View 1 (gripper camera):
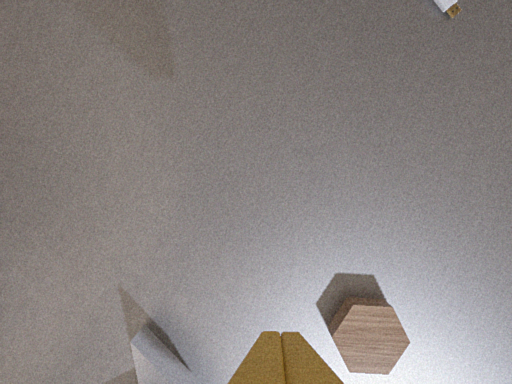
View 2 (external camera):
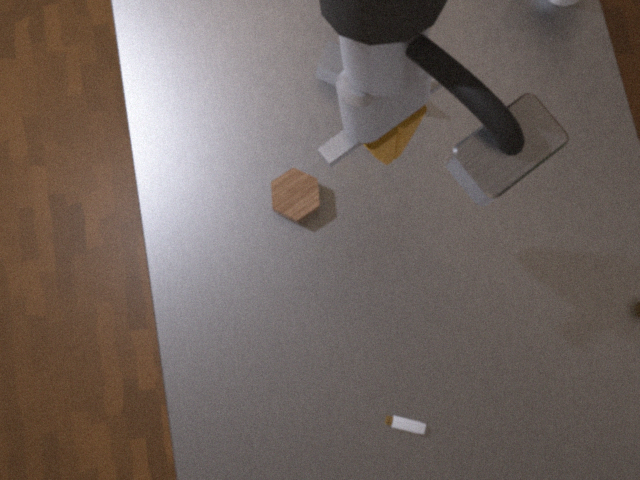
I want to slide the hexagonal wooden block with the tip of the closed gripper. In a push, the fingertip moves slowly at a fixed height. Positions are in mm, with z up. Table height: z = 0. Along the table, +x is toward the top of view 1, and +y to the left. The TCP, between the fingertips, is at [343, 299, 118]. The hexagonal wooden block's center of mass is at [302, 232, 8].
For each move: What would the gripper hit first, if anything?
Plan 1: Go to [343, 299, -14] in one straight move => The table
